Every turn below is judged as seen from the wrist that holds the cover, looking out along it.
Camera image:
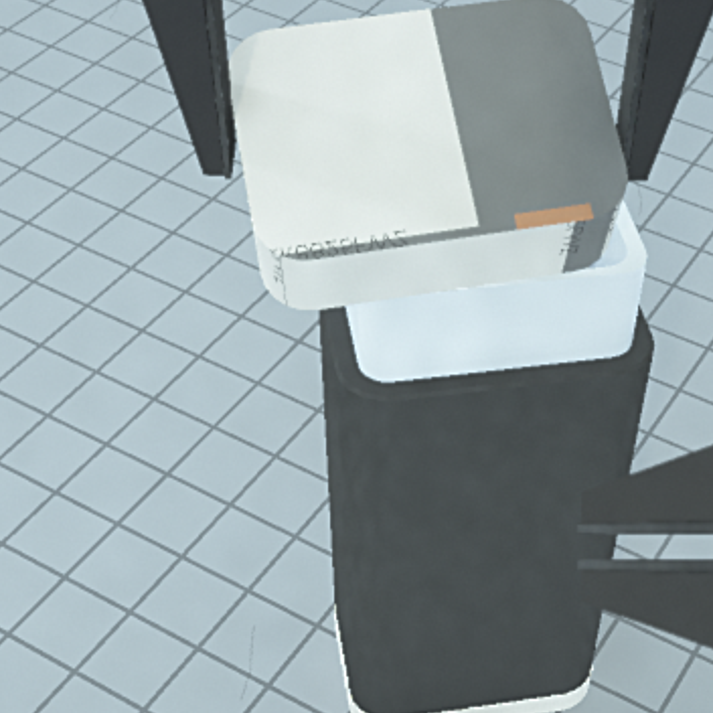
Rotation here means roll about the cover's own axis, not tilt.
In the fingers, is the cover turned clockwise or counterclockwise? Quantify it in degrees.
Counterclockwise, 10°
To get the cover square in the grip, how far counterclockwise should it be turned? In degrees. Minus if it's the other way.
-10
